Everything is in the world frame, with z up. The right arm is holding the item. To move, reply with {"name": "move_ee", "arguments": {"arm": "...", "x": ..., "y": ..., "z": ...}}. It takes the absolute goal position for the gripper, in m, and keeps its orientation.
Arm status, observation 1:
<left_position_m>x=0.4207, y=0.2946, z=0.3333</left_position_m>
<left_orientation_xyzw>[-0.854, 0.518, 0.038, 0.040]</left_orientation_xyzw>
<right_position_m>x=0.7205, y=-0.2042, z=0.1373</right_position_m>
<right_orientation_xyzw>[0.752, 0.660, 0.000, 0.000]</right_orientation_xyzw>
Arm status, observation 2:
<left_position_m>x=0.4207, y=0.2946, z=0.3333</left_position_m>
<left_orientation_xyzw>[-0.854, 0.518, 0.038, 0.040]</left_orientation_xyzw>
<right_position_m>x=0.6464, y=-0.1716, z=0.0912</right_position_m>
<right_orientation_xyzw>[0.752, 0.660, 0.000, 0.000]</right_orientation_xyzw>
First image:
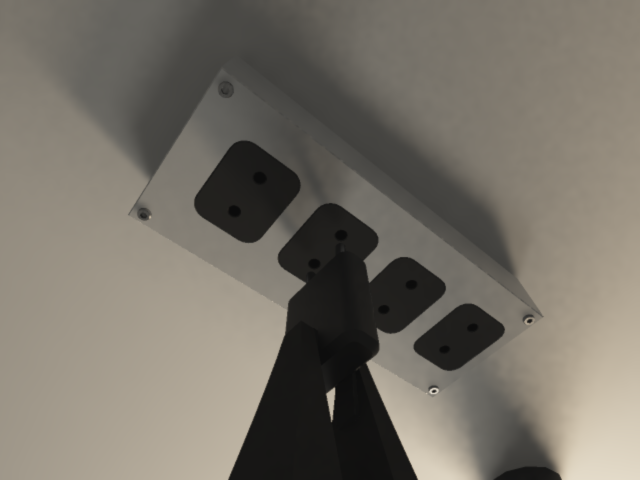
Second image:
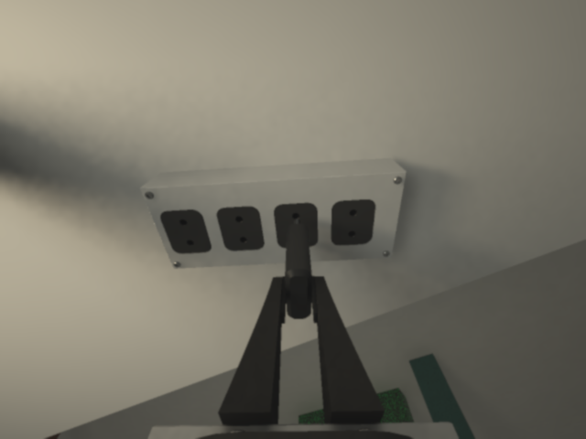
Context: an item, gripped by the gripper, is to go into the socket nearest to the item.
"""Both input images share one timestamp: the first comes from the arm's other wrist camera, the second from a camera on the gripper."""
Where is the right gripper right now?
x=0.6464, y=-0.1716, z=0.0912
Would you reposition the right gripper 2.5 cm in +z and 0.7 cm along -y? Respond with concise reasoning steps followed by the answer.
Now at x=0.6464, y=-0.1716, z=0.0912
Move by x=0.0000, y=-0.0070, z=0.0250
x: 0.6464 + 0.0000 = 0.6464
y: -0.1716 - 0.0070 = -0.1786
z: 0.0912 + 0.0250 = 0.1162
=> {"name": "move_ee", "arguments": {"arm": "right", "x": 0.6464, "y": -0.1786, "z": 0.1162}}
